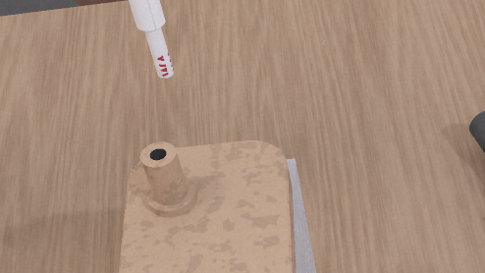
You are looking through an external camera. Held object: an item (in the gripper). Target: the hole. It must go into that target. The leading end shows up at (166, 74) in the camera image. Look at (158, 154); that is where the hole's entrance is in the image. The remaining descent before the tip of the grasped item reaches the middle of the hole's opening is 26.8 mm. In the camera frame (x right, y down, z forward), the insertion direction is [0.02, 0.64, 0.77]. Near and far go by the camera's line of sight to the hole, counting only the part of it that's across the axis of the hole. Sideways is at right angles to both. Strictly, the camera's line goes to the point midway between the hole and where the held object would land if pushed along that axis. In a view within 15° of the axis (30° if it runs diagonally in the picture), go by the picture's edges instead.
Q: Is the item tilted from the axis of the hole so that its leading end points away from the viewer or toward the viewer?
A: toward
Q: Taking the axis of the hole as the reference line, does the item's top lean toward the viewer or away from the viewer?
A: away
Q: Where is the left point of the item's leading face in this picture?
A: (158, 76)
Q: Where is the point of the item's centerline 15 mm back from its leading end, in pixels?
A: (150, 20)
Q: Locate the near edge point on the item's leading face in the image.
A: (167, 78)
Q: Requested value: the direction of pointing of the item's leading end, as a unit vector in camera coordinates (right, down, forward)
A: [0.07, 0.73, 0.68]
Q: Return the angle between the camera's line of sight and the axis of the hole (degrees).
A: 47°
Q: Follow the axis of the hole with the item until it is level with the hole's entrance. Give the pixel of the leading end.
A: (189, 151)
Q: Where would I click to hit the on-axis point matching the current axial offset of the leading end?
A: (131, 76)
